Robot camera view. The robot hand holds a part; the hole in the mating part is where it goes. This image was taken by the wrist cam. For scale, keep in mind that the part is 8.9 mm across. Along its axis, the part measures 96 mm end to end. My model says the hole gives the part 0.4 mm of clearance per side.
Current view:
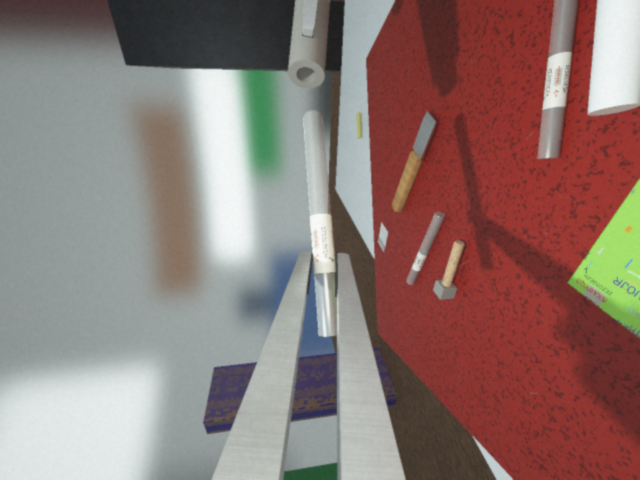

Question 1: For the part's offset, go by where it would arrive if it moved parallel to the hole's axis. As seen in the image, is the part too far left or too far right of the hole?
Too far right
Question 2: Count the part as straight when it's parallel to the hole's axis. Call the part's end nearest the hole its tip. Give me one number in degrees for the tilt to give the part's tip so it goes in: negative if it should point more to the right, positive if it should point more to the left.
-8.2°
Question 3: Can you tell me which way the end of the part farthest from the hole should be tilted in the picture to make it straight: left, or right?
Left
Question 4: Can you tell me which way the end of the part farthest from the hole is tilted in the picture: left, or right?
Right
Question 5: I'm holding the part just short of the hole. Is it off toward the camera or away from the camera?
It's off toward the camera.
